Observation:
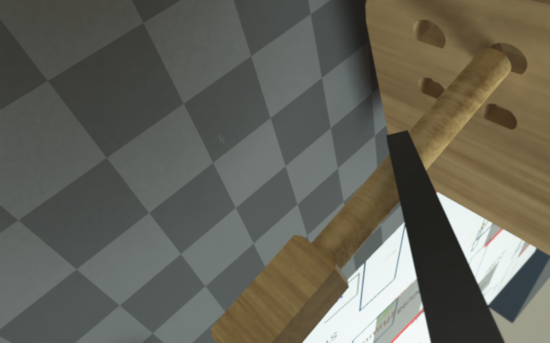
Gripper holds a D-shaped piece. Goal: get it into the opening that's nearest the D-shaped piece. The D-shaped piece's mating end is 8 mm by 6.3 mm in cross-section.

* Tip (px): (493, 62)
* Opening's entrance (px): (506, 60)
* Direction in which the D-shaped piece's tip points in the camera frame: [0.67, -0.72, 0.17]
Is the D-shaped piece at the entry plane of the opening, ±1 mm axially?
Yes
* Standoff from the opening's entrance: 0.3 mm
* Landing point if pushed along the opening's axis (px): (494, 61)
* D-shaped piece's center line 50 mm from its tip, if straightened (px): (348, 221)
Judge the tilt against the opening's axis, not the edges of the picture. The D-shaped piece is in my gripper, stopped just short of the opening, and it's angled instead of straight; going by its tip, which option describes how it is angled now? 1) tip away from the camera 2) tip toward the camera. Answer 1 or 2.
2
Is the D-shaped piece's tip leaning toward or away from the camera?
It's leaning toward the camera.
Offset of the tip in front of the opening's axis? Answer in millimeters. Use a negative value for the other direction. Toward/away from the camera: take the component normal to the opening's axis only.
-2.5
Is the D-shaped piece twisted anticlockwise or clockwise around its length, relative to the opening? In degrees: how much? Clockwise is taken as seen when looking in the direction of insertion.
Anticlockwise, 0.5°
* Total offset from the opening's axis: 3.0 mm
